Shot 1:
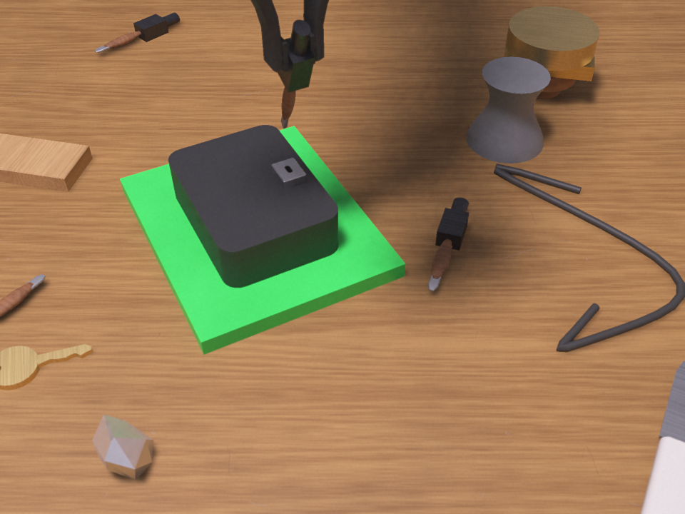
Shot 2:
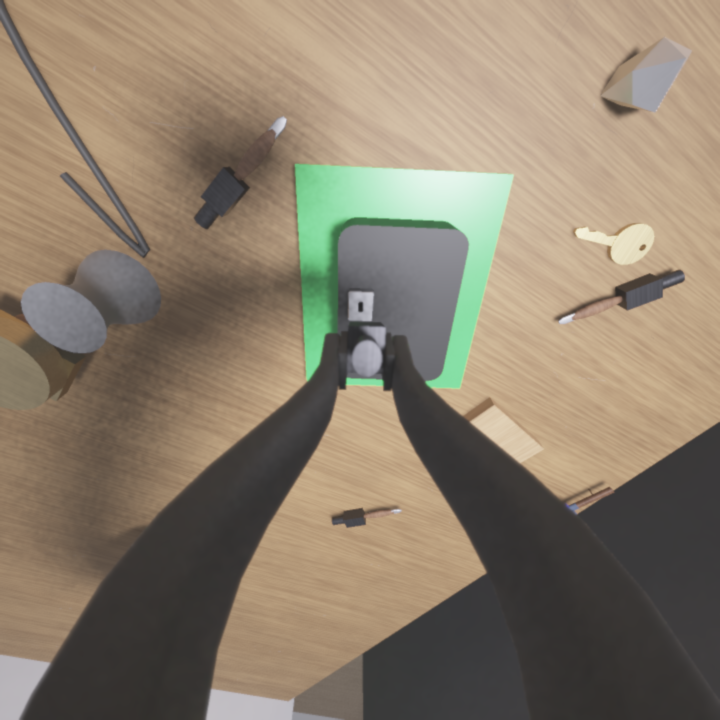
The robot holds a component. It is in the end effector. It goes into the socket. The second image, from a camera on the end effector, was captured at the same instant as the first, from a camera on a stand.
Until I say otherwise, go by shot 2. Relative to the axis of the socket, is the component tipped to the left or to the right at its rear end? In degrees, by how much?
0°

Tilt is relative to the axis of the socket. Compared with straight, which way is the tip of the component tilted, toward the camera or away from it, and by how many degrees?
Away from the camera, 21°

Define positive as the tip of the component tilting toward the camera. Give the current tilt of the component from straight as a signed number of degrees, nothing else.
-21

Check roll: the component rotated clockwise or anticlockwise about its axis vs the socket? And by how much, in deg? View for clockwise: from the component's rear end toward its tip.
0°

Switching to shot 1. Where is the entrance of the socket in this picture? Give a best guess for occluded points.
x=288, y=169

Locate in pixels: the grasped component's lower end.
x=283, y=127

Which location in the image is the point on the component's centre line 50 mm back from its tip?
x=295, y=62

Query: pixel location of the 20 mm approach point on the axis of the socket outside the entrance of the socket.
x=286, y=138

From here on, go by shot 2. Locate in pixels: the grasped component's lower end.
x=363, y=330

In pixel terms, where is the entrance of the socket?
x=360, y=307

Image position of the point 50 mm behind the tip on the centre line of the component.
x=365, y=345

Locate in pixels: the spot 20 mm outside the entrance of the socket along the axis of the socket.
x=360, y=323

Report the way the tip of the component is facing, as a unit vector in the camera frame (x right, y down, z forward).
[0.00, -0.19, 0.98]

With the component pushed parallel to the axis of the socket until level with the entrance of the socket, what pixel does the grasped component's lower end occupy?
x=363, y=307

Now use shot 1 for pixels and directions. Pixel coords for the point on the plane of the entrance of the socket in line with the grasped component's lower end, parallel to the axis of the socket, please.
x=286, y=169
